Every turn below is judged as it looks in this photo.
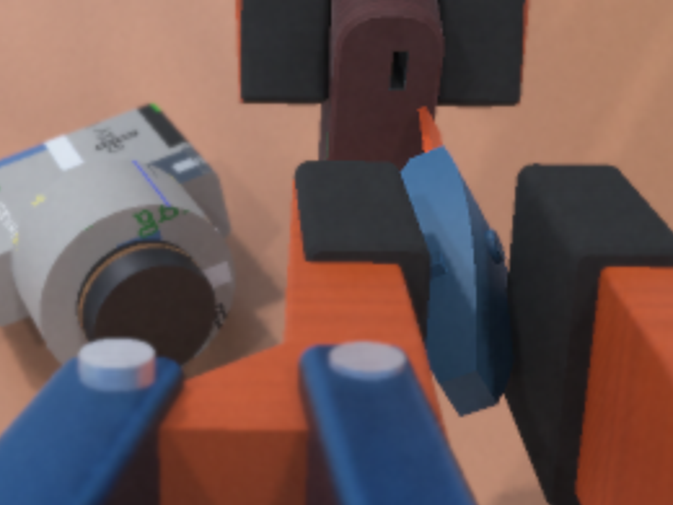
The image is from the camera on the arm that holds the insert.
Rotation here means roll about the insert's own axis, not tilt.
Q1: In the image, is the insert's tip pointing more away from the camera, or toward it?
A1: Away

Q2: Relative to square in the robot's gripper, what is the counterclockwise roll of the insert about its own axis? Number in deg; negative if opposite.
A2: +29

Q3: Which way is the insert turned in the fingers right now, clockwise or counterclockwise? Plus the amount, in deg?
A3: 29° counterclockwise
